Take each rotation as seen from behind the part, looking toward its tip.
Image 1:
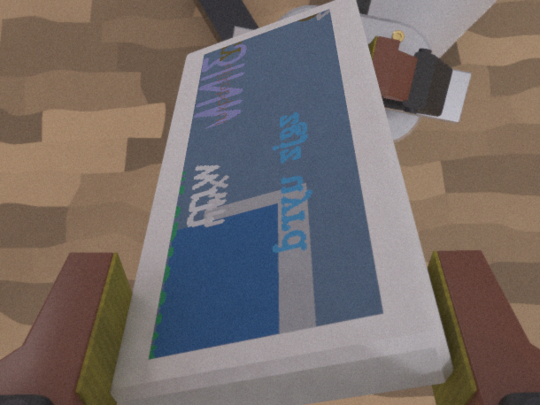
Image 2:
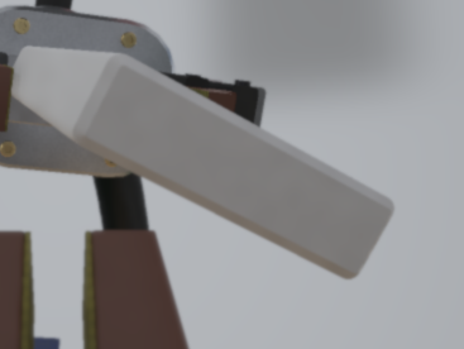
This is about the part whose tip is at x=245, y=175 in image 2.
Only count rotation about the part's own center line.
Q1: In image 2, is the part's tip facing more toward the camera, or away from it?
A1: Toward

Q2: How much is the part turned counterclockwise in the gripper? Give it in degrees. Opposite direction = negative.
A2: 20
